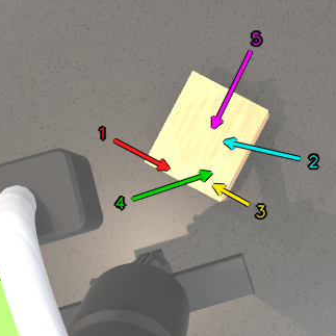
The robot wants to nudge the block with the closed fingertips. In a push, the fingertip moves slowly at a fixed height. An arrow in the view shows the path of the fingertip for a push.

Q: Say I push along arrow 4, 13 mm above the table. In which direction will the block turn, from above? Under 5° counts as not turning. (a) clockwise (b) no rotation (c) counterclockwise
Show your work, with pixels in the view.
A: The push goes from (133, 198) to (210, 173).
In the view, it goes mostly right.
The center of mass is at (210, 138).
The push's line passes below the center of mass.
Pushing right, below the center of mass, turns it counterclockwise.
Answer: c
